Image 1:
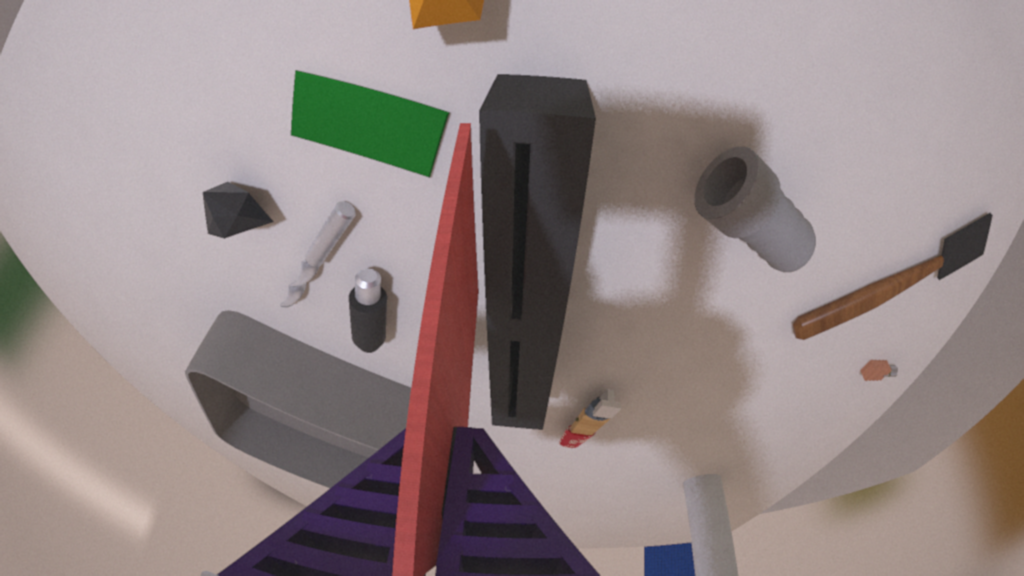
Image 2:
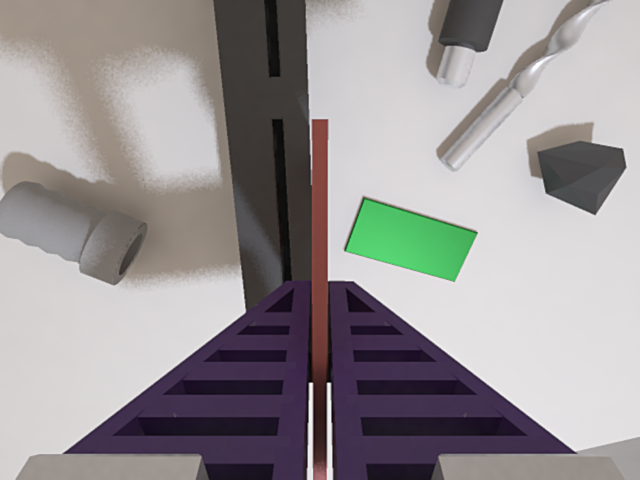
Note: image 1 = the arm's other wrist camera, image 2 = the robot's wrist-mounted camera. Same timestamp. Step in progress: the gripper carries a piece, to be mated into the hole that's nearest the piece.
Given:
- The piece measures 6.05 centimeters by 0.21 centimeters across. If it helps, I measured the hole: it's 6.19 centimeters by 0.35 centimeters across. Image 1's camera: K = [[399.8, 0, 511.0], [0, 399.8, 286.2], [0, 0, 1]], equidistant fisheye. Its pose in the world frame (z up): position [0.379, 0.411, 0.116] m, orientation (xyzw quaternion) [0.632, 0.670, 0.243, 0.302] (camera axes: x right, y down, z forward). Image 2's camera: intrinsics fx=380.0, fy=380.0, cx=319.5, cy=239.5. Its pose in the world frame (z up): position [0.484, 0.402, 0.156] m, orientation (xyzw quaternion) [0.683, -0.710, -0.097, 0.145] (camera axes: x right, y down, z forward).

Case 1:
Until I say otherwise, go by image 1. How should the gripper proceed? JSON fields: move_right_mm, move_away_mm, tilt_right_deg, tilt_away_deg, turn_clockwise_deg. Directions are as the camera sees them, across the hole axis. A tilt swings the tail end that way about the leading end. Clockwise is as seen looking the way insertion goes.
{"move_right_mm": 13.3, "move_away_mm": 9.1, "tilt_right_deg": -6, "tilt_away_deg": -11, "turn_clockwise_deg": -2}
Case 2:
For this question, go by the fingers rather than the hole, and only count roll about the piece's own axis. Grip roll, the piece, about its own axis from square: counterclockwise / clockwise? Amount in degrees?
0°
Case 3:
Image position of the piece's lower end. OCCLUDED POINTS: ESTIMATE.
(471, 225)
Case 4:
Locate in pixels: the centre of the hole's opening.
(518, 247)
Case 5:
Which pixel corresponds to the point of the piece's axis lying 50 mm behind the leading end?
(449, 430)
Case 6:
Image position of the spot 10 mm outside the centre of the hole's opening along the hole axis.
(515, 272)
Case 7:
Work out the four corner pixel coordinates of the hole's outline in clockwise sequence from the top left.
(515, 144), (530, 144), (521, 320), (510, 319)
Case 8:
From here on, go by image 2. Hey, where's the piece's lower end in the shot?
(319, 251)
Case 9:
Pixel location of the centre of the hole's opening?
(283, 215)
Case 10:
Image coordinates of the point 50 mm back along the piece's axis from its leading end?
(319, 293)
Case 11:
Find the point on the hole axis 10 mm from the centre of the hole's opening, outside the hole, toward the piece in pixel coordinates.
(282, 224)
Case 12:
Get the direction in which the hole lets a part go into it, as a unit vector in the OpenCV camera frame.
[-0.07, -0.34, 0.94]
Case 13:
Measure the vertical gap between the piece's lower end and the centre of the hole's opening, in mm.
6.1 mm
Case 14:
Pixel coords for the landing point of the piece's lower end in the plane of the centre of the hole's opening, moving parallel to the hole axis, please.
(318, 244)
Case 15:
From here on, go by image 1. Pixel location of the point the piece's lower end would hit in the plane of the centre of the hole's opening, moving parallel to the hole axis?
(475, 211)
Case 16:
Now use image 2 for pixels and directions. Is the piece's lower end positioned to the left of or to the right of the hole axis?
right
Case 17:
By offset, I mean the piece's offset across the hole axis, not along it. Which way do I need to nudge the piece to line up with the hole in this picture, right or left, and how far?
Left, 11.2 mm
